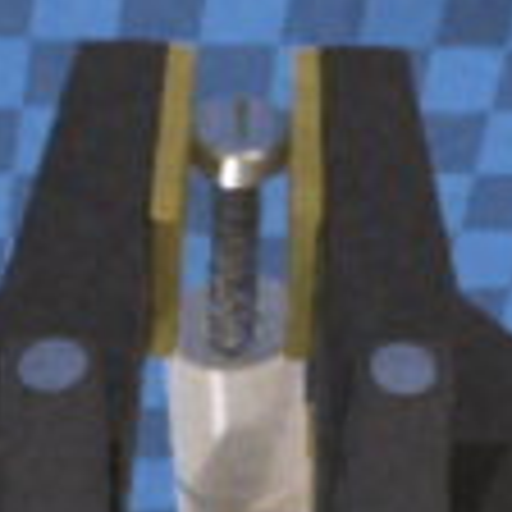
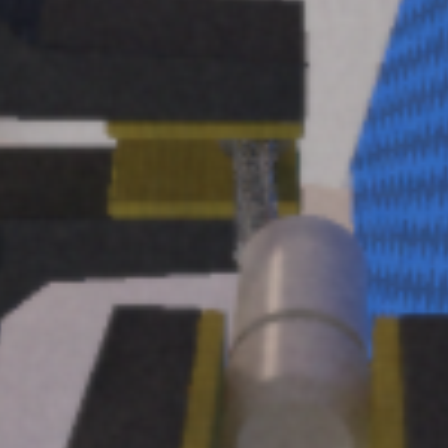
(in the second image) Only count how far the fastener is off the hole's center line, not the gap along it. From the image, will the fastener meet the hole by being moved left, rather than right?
No
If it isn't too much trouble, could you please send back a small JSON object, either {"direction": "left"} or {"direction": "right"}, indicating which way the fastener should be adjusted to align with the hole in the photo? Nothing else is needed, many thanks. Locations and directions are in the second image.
{"direction": "right"}
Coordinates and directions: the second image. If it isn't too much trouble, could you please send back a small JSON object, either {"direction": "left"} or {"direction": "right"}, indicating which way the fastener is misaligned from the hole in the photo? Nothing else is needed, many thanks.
{"direction": "left"}
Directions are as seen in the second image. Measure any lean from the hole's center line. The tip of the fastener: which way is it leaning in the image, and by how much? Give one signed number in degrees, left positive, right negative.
-4°
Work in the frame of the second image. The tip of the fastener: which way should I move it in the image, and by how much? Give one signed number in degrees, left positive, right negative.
4°
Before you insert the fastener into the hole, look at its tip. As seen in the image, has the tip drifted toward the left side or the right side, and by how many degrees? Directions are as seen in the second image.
The right side, 4 degrees
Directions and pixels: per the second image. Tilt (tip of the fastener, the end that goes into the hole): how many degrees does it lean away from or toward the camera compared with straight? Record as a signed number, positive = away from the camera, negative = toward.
5°
